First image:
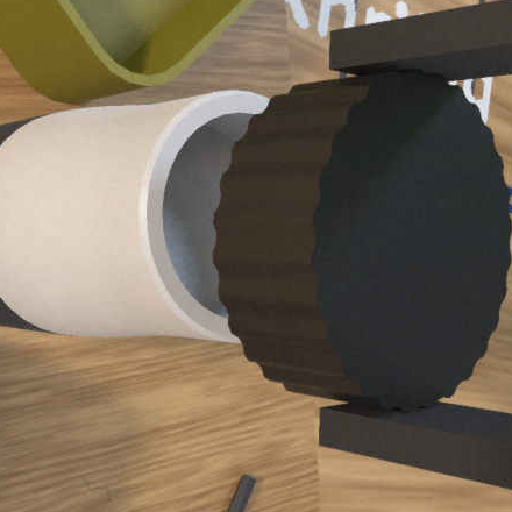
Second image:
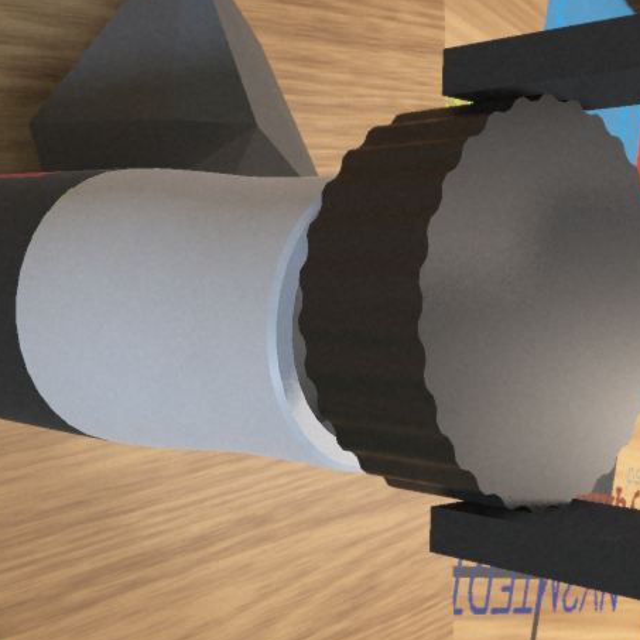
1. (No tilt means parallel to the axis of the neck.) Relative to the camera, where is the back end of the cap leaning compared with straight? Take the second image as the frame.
Toward the camera
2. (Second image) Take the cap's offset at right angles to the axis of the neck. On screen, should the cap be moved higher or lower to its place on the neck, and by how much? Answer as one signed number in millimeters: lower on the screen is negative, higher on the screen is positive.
-3.2 mm
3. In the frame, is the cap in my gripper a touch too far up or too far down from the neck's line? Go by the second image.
up
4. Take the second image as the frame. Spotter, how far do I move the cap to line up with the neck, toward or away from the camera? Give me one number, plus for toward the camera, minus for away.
-4.3 mm
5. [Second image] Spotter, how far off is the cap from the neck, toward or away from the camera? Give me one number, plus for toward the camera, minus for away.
+4.3 mm
